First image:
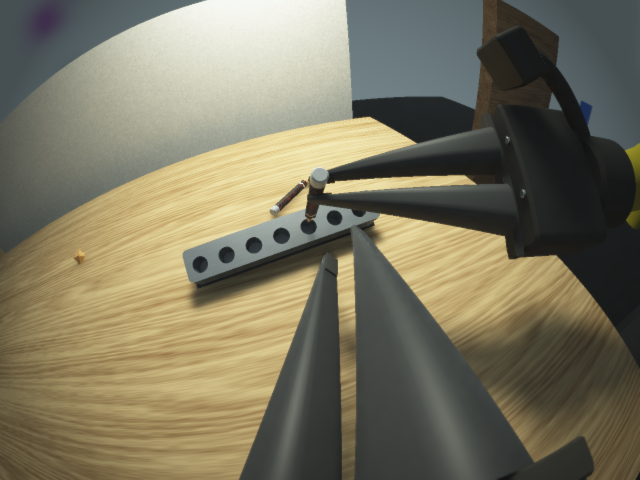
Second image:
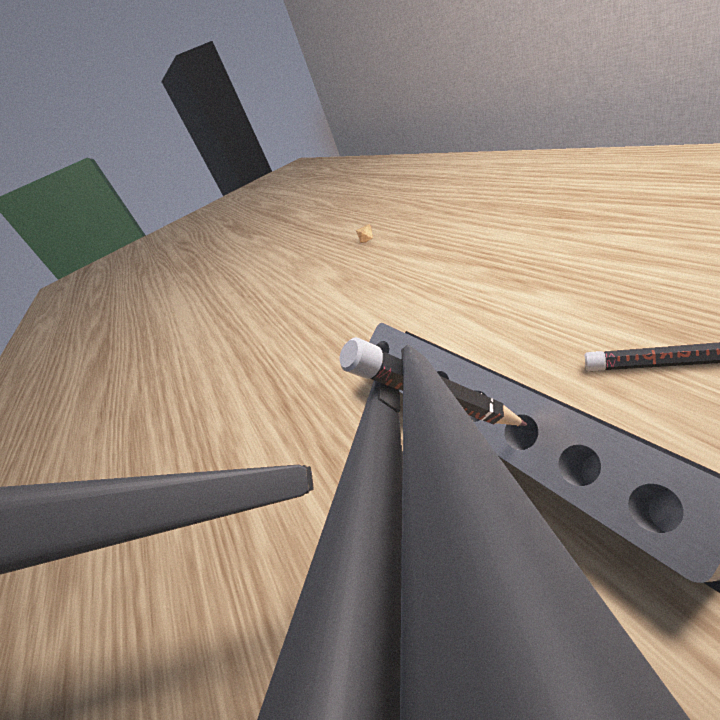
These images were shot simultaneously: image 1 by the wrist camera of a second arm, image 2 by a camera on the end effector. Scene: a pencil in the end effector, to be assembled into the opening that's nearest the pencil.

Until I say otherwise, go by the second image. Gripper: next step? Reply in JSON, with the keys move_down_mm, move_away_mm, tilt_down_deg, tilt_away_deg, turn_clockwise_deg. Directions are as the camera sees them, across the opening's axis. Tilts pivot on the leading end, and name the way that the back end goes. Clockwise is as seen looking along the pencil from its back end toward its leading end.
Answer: {"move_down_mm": 3.7, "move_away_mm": 1.7, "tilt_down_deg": 0, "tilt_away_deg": -3, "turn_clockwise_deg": 0}
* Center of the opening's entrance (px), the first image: [308, 226]
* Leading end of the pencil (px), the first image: [308, 221]
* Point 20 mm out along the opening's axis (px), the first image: [311, 219]
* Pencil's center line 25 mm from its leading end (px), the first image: [310, 213]
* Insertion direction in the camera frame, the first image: [-0.15, 0.23, 0.96]
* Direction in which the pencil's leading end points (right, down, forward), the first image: [-0.11, 0.21, 0.97]
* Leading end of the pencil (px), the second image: [525, 424]
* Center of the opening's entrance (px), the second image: [520, 432]
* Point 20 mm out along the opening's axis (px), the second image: [495, 422]
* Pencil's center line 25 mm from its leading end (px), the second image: [491, 410]
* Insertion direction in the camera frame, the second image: [0.73, 0.29, 0.62]
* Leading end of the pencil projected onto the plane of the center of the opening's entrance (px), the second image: [527, 425]
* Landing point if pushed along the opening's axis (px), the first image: [308, 222]
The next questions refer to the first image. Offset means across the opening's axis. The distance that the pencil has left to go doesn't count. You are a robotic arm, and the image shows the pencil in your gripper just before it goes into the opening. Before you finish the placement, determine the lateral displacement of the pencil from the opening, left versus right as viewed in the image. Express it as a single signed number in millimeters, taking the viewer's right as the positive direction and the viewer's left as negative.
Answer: -1.5 mm
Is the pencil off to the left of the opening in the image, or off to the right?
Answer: It's off to the left.
